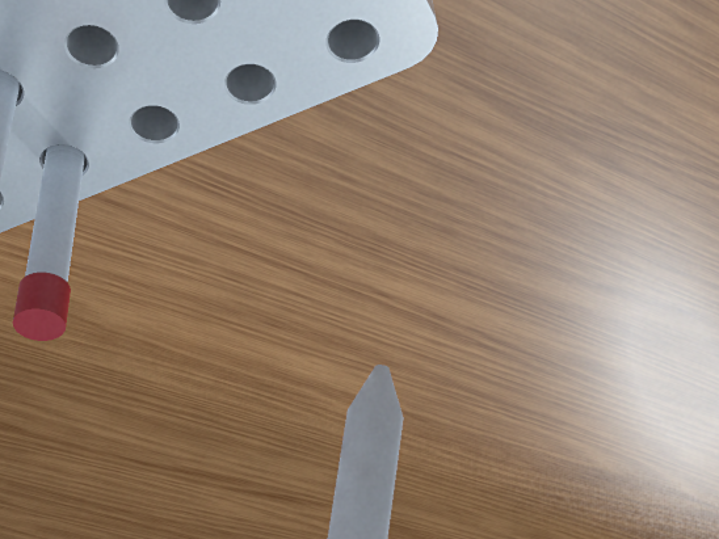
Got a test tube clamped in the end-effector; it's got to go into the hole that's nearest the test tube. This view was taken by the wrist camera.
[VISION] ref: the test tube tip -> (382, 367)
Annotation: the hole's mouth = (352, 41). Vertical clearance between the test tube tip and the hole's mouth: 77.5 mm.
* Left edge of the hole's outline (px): (328, 44)
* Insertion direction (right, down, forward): [-0.03, -0.75, 0.66]
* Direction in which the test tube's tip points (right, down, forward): [0.17, -0.90, 0.41]
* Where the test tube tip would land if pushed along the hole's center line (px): (347, 43)
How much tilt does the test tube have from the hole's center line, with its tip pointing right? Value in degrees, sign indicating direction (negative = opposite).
13
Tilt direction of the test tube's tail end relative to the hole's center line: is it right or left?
Left
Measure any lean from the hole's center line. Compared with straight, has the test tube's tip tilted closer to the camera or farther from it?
Closer to the camera.
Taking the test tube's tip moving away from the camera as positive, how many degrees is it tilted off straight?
-15°
